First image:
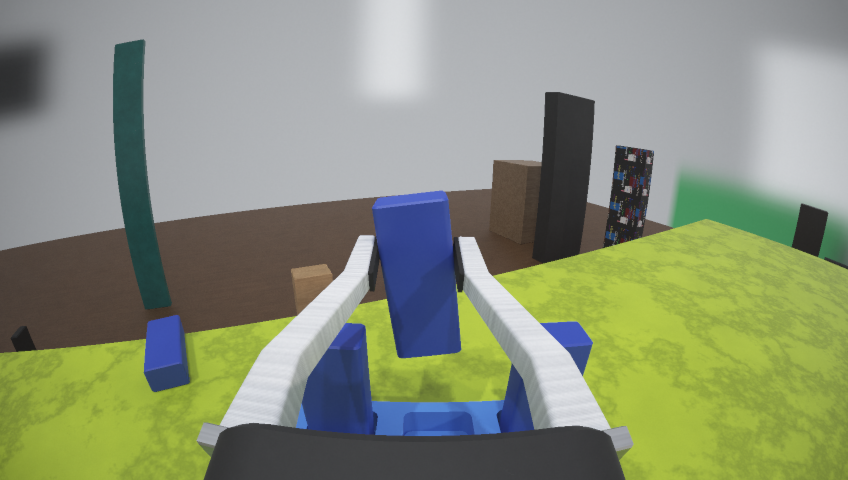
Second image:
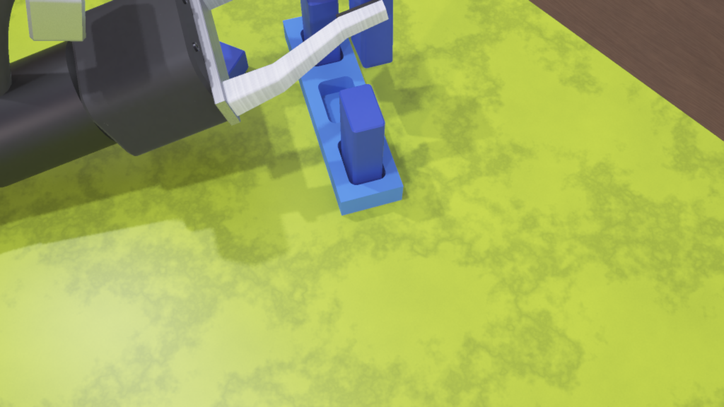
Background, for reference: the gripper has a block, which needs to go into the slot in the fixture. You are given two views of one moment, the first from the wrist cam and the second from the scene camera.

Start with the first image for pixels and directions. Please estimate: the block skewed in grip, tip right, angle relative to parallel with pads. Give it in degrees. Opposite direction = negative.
7
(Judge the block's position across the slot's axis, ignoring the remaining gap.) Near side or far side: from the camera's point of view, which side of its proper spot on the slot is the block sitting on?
Far side
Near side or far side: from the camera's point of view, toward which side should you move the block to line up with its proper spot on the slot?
Near side
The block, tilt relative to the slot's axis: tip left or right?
right
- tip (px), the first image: (428, 345)
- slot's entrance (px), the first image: (438, 428)
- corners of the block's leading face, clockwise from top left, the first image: (400, 338), (456, 332), (460, 352), (399, 358)
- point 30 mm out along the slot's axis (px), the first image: (441, 383)
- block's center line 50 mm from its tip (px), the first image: (416, 246)
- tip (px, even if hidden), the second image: (371, 50)
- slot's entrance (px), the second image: (340, 99)
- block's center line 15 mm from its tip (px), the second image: (371, 31)
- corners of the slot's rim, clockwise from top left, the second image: (316, 82), (350, 74), (365, 116), (330, 124)
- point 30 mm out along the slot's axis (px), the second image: (339, 70)
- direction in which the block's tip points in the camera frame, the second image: [0.03, 0.57, 0.82]
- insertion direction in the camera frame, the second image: [-0.01, 0.46, 0.89]
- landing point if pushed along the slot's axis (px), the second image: (370, 85)
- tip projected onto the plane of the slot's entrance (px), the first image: (427, 398)
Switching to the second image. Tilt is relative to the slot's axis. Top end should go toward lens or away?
toward
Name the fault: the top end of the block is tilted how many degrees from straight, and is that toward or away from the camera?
7 degrees away from the camera
